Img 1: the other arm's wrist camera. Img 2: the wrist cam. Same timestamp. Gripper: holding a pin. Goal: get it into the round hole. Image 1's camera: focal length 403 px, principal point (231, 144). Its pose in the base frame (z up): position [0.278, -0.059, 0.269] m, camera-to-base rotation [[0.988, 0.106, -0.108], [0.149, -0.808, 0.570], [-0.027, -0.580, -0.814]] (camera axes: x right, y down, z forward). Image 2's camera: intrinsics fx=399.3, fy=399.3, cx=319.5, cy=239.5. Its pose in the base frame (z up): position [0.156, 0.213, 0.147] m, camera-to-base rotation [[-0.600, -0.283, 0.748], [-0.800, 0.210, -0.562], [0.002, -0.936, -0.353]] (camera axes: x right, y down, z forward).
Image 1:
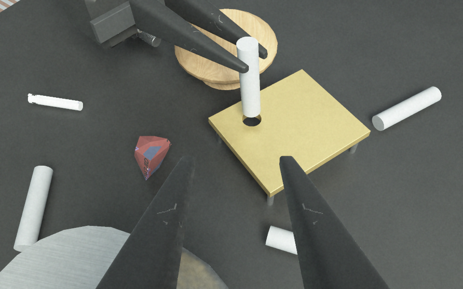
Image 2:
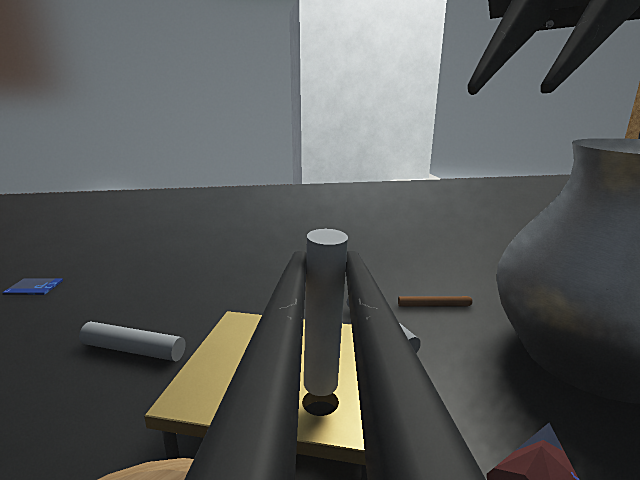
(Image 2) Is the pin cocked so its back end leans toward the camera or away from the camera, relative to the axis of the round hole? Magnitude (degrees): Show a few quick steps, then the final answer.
If it were straight, the pin would be seen about 50° from end-on
It's seen about 47° from end-on
Its back end leans 50 - 47 = 3° toward the camera, so its bottom points away from the camera
Answer: toward, 3°
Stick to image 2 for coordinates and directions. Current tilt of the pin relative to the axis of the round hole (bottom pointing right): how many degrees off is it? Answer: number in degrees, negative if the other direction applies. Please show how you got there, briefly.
Bottom at (320, 383)
50 mm back along its center line: (325, 271)
If it were straight, that would be at (321, 268)
The difference has a component of 4.7 px right
At about 2.86 px/mm, that's 4.7 / 2.86 = 1.6 mm
Its back end leans asin(1.6 / 50) = 2° that way, so its bottom points left
Answer: -2
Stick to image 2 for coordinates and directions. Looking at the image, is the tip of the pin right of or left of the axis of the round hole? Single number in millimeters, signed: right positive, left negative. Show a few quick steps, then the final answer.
Bottom at (320, 383), round hole at (320, 402)
Gap along the axis ≈ 9.8 mm
Pushed straight in, it lands at (320, 402)
Its miss has a component of 0.2 px right
Scale that way ≈ 2.47 px/mm
Offset = 0.2 / 2.47 = 0.1 mm
Answer: 0.1
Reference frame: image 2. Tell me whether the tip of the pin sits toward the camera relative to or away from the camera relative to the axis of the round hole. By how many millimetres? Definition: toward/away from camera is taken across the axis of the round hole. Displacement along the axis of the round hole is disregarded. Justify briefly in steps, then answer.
Image 2: bottom at (320, 383), round hole at (320, 402)
Image 1: bottom at (251, 110), round hole at (251, 118)
Let g be the gap along the axis, d the offset away from image 2's camera, and s the offset to the right in image 2
s ≈ 0.1 mm
In image 2 it looks 6.9 mm out along the axis: 0.73 g + 0.68 d = 6.9
In image 1 it looks 6.3 mm out along the axis: 0.63 g - 0.53 d - 0.57 s = 6.3
Solving: g = 9.8 mm, d = -0.4 mm
Answer: toward, 0.4 mm
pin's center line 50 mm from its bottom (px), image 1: (248, 59)
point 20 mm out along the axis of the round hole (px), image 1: (252, 101)
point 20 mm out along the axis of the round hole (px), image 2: (320, 361)
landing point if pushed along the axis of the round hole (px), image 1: (251, 118)
